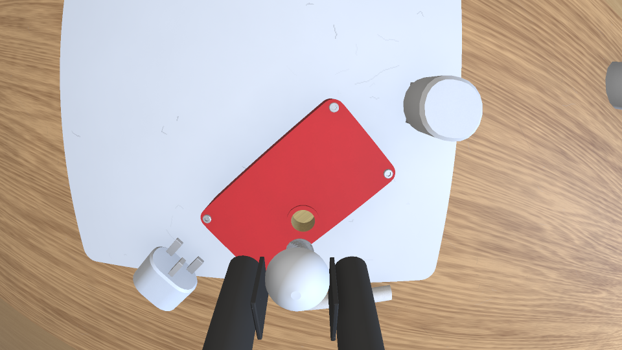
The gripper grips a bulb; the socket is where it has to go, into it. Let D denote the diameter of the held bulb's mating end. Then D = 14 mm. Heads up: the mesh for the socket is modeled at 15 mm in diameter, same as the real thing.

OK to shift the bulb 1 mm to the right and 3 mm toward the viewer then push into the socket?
No. That move goes the wrong way. Tilt the bulb's rear end 7° away from the viewer, pivoting on its leading end. Shift the bulb 1 mm to the right and 3 mm away from the viewer. Then slide it straight in.
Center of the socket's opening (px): [303, 221]
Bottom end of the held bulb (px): [300, 250]
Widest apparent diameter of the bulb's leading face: 27 px
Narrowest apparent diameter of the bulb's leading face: 25 px
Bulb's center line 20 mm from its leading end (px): [298, 268]
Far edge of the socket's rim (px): [302, 231]
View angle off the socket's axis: 24°
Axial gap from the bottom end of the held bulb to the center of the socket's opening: 45 mm
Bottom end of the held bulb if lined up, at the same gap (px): [301, 256]
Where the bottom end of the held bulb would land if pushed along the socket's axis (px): [302, 216]
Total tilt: 7°
